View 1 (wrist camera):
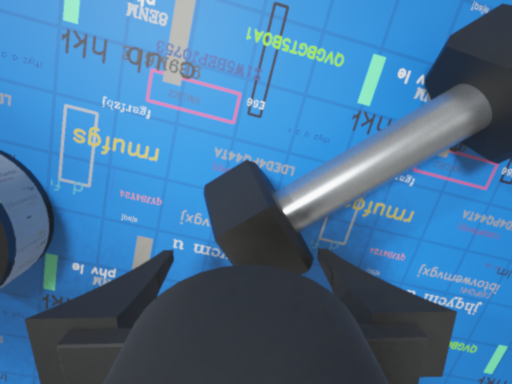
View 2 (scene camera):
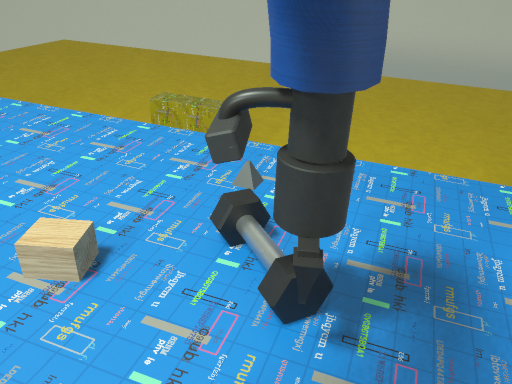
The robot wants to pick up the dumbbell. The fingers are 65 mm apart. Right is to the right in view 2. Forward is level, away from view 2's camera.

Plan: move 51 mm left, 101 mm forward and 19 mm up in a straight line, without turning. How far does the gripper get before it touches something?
About 24 mm
